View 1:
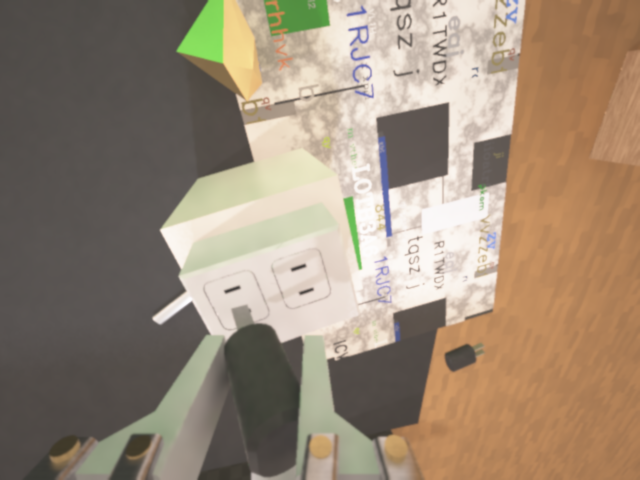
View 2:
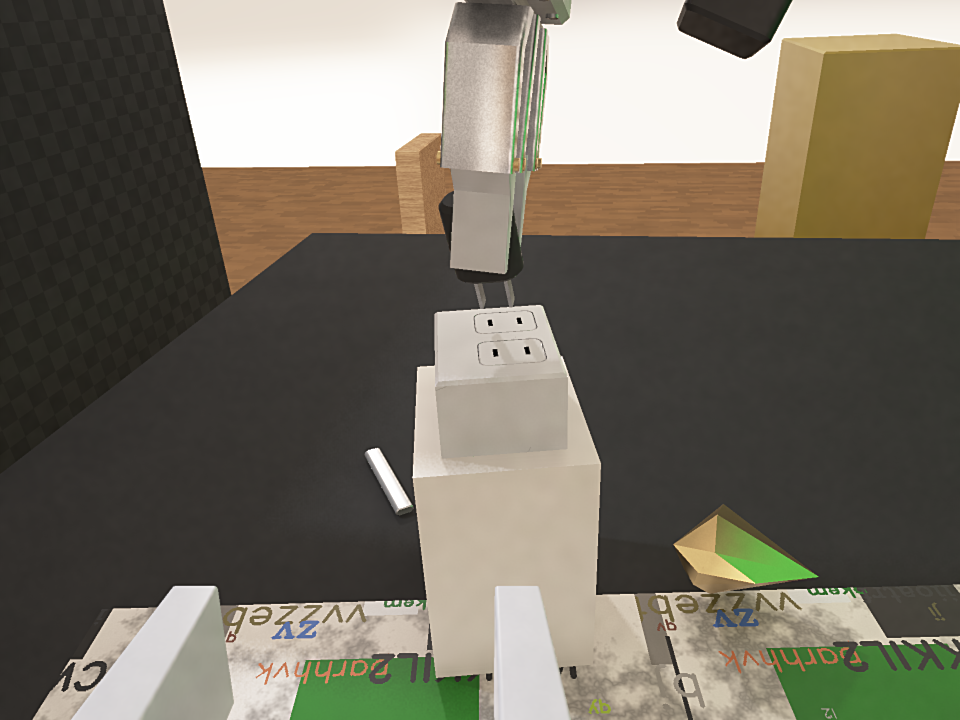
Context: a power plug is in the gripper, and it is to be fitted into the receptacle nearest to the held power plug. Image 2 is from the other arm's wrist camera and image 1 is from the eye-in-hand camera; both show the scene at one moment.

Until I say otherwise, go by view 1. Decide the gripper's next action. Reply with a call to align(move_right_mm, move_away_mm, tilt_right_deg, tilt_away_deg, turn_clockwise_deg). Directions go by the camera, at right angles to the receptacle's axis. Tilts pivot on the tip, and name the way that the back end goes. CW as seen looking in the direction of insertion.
align(-1.4, -2.5, -14, -4, -15)
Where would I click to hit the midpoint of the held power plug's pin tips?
(240, 319)
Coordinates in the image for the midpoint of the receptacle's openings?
(238, 301)
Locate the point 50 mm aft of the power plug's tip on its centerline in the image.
(282, 444)
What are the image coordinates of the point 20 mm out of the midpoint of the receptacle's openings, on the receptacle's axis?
(235, 333)
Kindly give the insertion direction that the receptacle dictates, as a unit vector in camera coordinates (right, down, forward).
[-0.20, -0.40, 0.89]
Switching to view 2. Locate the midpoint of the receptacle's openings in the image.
(504, 321)
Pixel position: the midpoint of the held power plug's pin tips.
(497, 304)
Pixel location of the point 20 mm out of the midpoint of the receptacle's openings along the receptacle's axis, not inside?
(503, 278)
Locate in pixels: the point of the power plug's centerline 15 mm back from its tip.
(491, 275)
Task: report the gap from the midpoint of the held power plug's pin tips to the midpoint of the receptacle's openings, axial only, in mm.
9 mm
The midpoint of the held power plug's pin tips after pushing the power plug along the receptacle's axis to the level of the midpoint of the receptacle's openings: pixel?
(498, 322)
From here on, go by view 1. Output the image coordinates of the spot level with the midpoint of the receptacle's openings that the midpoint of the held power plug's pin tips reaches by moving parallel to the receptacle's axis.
(241, 306)
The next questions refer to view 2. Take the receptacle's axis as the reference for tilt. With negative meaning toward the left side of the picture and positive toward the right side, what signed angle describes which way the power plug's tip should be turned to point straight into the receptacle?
-8°
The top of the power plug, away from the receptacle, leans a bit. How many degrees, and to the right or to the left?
8° to the left
